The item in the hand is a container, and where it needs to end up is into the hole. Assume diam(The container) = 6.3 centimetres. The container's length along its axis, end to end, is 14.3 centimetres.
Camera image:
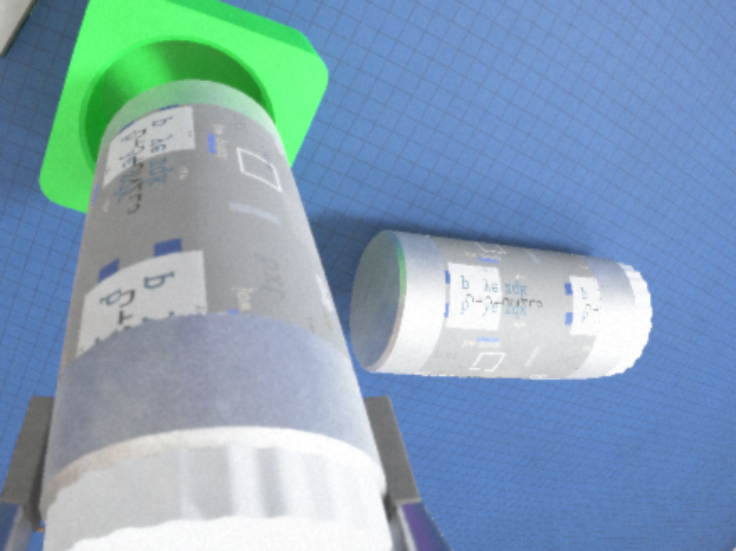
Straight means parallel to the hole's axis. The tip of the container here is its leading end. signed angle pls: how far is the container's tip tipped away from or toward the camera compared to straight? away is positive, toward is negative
-6°

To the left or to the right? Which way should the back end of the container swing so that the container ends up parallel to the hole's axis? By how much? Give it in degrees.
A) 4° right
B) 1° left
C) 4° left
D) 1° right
C

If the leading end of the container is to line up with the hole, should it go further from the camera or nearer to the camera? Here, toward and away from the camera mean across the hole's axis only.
nearer

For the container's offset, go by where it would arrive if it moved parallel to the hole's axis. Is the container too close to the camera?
No.

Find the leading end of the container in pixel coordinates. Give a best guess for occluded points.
[191, 162]

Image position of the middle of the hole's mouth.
[176, 132]

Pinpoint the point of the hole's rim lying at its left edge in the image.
[84, 123]

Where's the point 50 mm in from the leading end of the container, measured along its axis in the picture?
[196, 254]

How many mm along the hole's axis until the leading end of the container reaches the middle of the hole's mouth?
9.2 mm

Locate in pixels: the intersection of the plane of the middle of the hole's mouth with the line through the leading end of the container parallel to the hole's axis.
[191, 152]

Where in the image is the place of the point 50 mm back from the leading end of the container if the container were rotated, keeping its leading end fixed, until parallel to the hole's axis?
[185, 237]
